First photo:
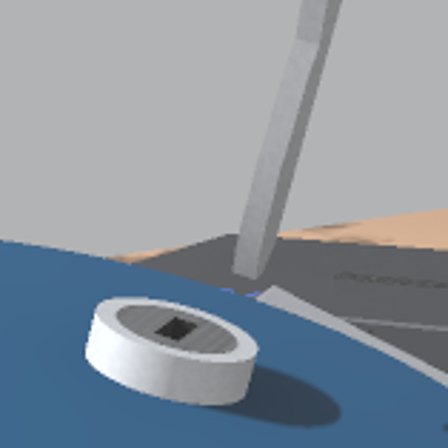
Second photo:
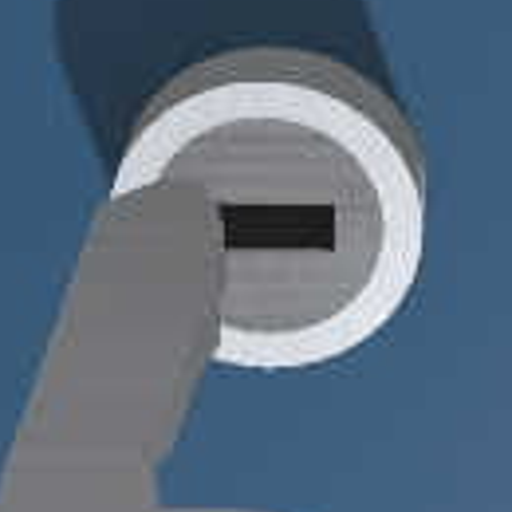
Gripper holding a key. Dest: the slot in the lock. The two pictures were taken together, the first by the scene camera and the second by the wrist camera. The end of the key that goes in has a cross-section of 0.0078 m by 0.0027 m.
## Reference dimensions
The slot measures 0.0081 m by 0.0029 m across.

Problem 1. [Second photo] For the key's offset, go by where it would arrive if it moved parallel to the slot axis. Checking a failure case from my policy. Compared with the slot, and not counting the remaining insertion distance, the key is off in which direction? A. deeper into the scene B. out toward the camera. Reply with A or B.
B

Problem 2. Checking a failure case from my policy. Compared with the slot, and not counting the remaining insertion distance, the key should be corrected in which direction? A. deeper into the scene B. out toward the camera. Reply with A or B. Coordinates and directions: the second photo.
A

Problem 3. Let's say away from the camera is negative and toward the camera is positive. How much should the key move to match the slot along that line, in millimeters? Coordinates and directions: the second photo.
-3.9 mm

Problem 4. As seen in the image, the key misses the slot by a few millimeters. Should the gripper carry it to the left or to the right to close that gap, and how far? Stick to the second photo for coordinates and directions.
To the right, 5.1 mm

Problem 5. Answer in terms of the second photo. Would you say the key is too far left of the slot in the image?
Yes

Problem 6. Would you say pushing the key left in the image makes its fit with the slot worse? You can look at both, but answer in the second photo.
Yes
